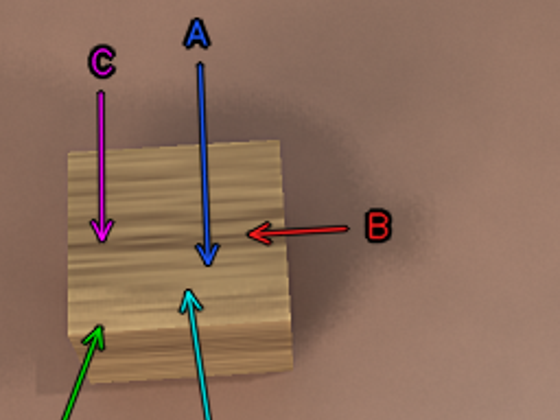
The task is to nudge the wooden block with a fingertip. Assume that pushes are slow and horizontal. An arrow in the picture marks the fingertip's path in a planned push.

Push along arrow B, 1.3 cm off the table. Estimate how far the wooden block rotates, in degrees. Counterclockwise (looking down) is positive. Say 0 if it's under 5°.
10
